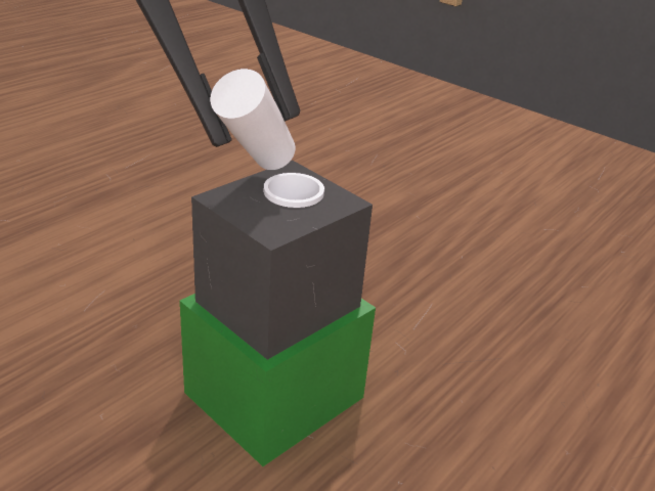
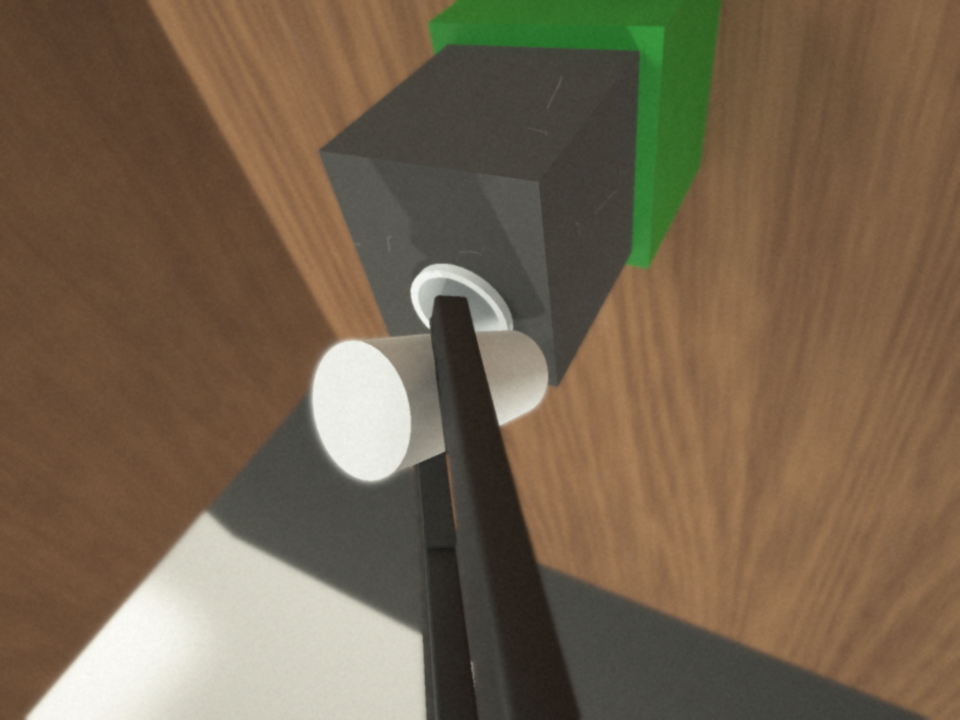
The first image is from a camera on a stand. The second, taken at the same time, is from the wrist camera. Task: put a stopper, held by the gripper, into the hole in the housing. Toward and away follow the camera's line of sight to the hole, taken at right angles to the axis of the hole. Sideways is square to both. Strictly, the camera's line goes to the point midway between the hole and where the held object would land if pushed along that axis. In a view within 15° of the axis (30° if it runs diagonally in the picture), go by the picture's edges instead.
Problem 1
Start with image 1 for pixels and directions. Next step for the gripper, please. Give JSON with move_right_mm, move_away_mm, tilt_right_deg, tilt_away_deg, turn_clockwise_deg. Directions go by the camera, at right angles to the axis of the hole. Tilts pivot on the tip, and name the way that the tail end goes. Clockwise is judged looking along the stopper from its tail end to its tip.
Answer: {"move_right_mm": 8.5, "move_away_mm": -15.0, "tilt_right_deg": 20, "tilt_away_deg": 32, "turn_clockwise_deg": 0}
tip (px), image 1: (275,151)
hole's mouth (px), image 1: (294,187)
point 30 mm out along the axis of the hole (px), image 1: (297,119)
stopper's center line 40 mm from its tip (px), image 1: (239,96)
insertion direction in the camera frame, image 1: [-0.07, 0.83, 0.55]
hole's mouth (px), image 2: (458,314)
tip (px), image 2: (510,372)
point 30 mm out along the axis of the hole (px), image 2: (384,415)
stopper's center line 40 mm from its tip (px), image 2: (369,408)
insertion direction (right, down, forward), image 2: [0.47, -0.70, 0.54]
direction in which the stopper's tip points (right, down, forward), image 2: [0.59, -0.12, 0.80]
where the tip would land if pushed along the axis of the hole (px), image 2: (527,344)
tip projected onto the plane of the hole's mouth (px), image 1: (274,169)

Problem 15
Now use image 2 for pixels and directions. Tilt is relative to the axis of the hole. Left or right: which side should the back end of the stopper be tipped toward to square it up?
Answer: Right

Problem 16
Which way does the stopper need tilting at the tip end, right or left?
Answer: Left
